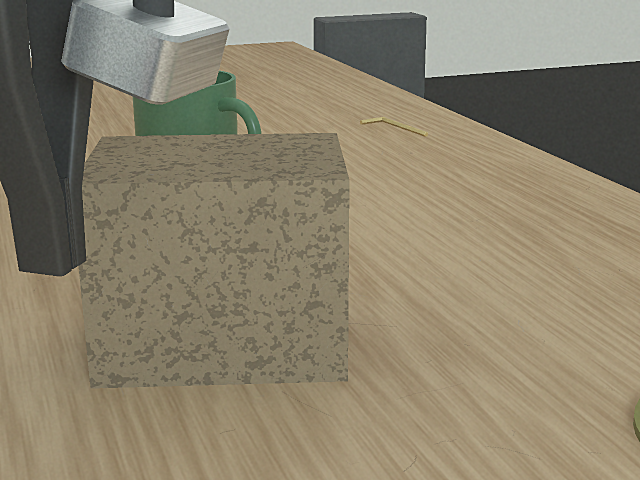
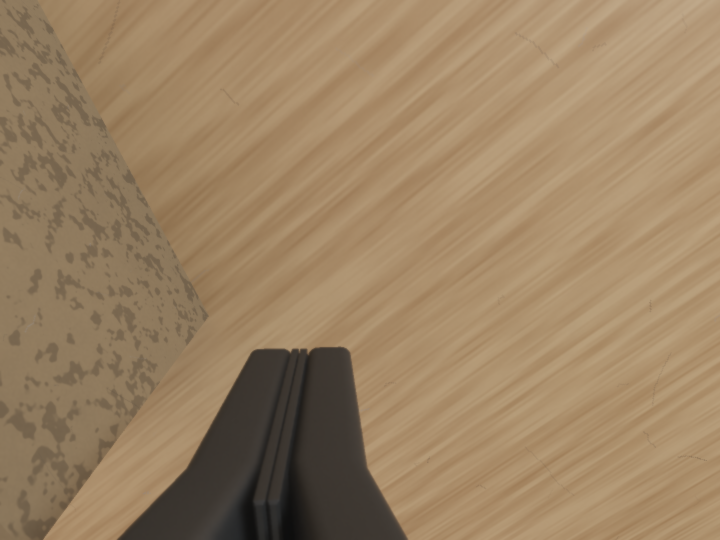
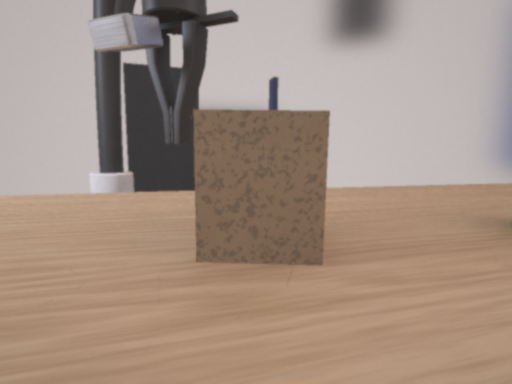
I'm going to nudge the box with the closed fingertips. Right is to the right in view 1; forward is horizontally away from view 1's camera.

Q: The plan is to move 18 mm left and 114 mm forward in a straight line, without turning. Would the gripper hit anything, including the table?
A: Yes.
